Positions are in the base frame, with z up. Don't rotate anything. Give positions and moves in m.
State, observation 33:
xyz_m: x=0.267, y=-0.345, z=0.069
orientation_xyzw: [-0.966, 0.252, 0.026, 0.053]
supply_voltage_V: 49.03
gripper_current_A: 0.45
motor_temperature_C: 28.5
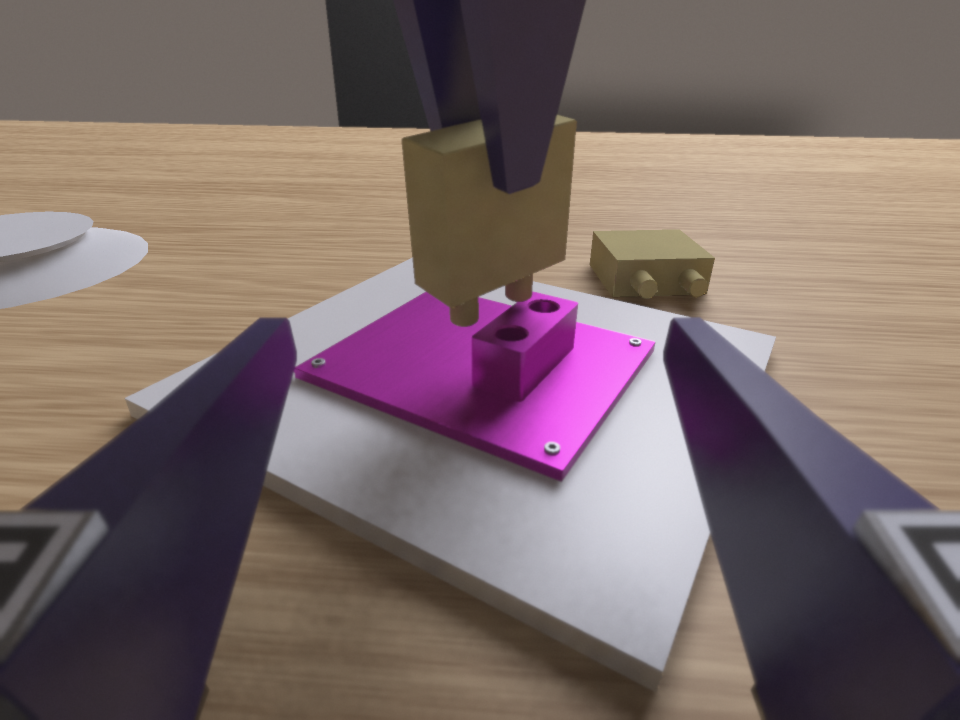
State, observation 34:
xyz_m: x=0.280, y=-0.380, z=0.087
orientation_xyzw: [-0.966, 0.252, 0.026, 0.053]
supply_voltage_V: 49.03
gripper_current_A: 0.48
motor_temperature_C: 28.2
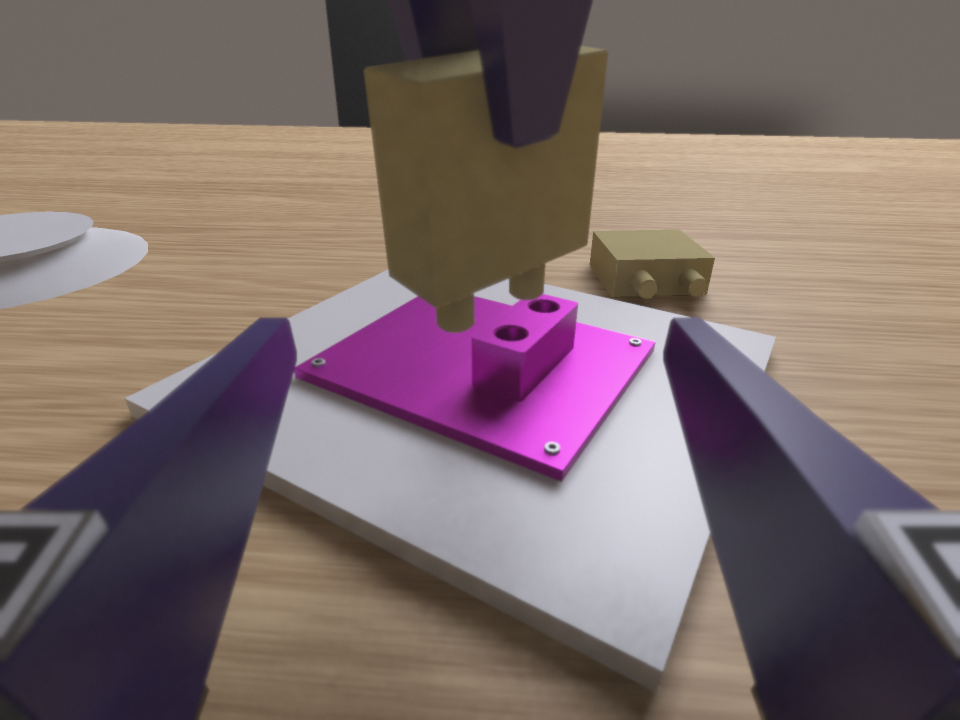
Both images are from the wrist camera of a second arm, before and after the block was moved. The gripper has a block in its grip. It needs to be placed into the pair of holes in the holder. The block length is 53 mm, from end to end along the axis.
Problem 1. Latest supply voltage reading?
49.03 V
